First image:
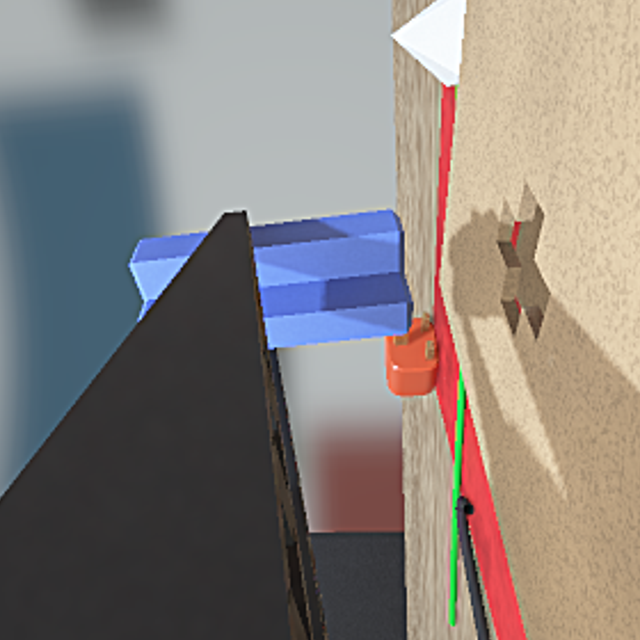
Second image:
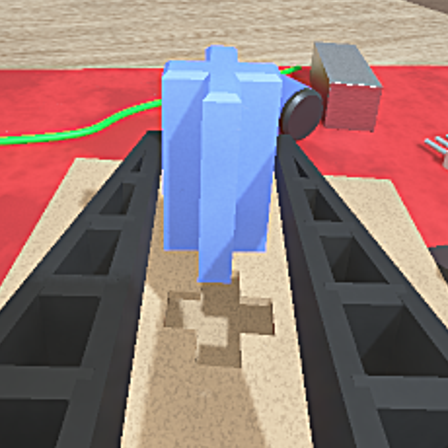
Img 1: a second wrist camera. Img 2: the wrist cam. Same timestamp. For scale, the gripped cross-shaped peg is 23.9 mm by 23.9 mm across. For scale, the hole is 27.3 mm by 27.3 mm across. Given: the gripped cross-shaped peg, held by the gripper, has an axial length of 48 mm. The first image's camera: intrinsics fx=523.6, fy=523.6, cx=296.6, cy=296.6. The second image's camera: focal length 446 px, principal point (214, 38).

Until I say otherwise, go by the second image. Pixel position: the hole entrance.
(219, 312)
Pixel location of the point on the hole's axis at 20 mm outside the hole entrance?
(224, 249)
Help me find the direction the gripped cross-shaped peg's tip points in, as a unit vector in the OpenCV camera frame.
[-0.03, 0.93, 0.38]
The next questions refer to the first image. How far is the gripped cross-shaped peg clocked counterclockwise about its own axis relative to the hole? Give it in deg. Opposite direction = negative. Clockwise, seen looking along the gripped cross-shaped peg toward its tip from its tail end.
2
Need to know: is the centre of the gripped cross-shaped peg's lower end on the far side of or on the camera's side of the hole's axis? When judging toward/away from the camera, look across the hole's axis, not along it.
far side
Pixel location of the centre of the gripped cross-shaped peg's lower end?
(402, 274)
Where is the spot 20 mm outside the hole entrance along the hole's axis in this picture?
(403, 270)
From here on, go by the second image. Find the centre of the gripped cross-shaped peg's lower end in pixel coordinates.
(214, 242)
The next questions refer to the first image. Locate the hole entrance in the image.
(519, 263)
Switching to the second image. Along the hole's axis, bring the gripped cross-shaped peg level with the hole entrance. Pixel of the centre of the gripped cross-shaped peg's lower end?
(210, 304)
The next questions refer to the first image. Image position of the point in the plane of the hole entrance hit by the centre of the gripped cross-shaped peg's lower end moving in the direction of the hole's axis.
(514, 267)
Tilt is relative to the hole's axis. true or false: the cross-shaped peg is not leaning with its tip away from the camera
false
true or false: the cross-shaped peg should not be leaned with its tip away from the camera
true
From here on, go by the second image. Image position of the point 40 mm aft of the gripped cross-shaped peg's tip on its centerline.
(220, 100)
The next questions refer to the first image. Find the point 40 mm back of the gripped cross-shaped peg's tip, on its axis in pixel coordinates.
(190, 298)
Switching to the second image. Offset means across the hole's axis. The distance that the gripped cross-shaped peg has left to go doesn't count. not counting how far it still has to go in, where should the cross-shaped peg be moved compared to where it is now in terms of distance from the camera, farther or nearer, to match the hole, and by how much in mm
nearer, 2 mm
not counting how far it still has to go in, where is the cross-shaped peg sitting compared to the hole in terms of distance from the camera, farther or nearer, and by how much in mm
farther, 2 mm
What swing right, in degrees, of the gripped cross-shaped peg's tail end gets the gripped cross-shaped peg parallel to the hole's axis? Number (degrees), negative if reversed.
1
